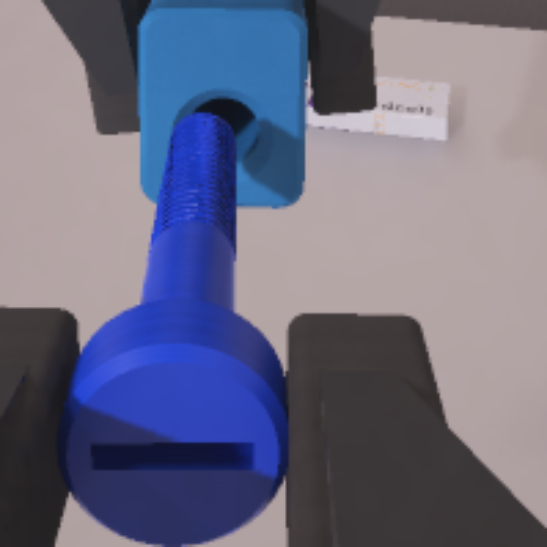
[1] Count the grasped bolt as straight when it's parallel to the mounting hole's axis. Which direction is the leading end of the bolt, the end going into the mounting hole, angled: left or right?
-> left

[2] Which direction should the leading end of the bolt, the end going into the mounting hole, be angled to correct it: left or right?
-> right

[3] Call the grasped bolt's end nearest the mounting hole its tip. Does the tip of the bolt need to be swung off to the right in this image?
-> Yes.

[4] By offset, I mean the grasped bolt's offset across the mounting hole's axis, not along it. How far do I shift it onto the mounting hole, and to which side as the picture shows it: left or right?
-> 2 mm to the right

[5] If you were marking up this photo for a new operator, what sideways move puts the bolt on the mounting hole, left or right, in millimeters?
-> Right, 2 mm

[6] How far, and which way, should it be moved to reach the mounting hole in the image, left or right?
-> 2 mm right

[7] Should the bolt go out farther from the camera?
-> Yes
